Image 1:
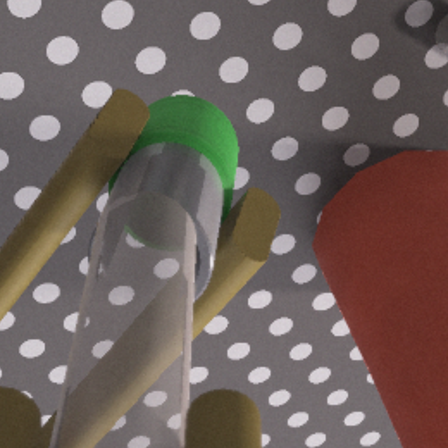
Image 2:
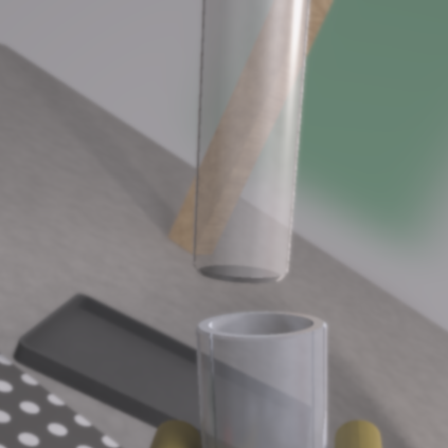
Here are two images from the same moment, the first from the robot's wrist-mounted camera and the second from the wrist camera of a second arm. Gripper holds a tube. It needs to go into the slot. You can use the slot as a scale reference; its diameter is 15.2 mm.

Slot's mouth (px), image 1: (150, 260)
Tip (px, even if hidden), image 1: (146, 234)
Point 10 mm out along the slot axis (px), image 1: (142, 285)
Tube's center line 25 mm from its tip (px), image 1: (135, 320)
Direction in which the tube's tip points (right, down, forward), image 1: [0.00, -0.51, 0.86]
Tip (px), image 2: (240, 273)
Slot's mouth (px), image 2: (261, 323)
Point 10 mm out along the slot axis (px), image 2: (259, 254)
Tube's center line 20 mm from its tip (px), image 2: (248, 133)
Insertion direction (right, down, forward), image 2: [0.00, 0.96, 0.28]
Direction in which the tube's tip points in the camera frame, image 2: [-0.10, 0.94, 0.33]
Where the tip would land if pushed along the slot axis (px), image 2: (241, 316)
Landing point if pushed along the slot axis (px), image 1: (151, 220)

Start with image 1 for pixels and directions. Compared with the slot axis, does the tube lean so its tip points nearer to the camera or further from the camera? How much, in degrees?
5 deg nearer

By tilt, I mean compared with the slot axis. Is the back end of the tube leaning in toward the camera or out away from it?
away

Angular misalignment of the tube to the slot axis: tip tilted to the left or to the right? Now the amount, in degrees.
4 deg left

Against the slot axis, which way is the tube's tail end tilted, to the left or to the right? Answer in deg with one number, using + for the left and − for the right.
-4

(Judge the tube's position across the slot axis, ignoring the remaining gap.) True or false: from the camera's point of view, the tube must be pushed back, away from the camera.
True

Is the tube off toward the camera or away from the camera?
toward the camera

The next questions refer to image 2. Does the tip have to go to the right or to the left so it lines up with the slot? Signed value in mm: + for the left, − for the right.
-2.9

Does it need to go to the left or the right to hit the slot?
right
